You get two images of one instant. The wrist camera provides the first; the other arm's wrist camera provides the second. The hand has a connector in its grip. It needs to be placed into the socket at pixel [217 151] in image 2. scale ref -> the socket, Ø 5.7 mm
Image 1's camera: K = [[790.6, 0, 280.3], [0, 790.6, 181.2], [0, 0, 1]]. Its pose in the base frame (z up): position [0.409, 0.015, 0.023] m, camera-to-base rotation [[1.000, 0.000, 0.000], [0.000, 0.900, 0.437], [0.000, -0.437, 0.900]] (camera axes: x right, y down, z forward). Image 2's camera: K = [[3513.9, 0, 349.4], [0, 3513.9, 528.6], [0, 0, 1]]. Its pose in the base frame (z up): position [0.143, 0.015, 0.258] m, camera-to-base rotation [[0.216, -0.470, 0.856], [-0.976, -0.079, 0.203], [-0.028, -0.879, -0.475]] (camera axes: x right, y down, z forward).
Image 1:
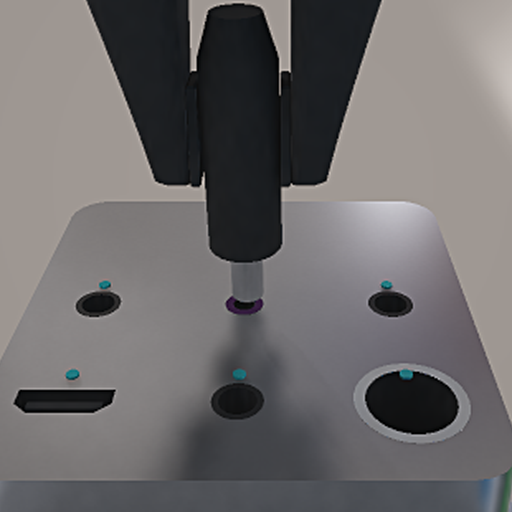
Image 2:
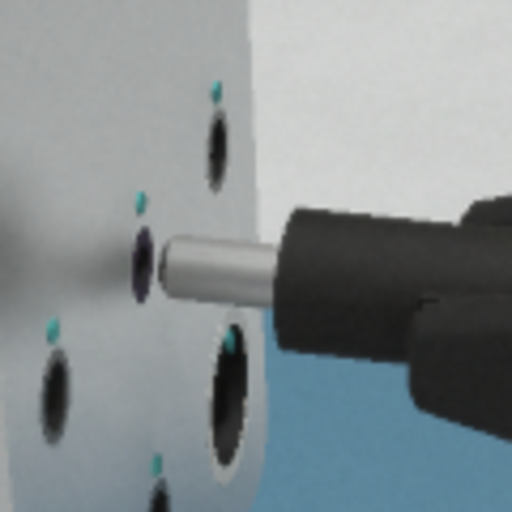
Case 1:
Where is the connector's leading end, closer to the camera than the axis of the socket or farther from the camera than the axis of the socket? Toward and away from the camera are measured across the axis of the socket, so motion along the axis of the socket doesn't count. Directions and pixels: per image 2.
closer
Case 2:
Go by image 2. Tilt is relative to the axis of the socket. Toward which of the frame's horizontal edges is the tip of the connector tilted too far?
Toward the top edge
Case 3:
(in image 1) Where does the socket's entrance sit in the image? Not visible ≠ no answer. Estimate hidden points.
(390, 303)
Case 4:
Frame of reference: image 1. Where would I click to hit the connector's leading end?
(248, 296)
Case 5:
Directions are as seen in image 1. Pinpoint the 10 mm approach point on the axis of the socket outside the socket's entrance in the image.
(394, 254)
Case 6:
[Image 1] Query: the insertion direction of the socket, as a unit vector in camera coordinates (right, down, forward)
[0.00, 0.90, 0.44]
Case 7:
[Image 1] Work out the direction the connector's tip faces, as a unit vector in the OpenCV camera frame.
[0.02, 0.88, 0.47]
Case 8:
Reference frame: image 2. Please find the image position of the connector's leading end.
(164, 265)
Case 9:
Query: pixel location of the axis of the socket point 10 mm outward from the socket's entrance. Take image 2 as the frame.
(325, 157)
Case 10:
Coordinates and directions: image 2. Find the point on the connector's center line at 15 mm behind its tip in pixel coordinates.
(337, 284)
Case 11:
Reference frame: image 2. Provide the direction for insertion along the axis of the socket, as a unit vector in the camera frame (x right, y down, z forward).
[-0.98, -0.08, 0.20]
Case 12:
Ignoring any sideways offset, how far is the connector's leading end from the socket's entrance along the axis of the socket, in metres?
0.002 m
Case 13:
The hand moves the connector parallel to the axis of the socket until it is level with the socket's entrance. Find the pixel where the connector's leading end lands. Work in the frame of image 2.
(144, 264)
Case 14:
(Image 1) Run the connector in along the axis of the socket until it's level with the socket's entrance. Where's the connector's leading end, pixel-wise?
(248, 304)
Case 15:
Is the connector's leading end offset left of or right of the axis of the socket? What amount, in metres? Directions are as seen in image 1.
0.025 m left
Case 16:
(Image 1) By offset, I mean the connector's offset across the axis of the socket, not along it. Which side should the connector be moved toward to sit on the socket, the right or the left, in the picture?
right
